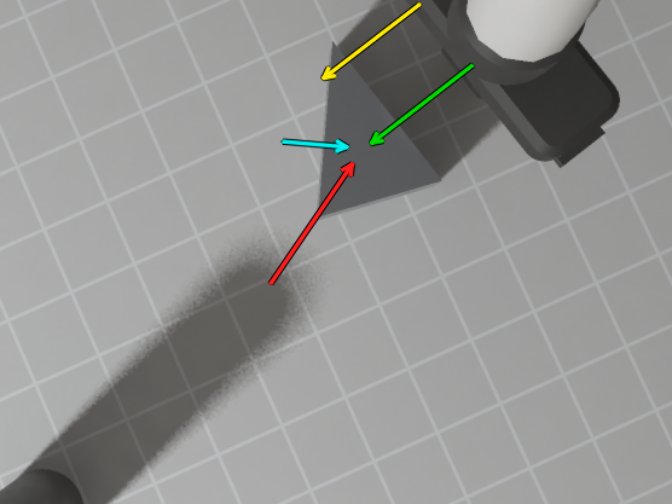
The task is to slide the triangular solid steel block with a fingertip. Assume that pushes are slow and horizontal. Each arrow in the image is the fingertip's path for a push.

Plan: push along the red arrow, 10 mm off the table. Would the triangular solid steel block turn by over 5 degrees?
No.
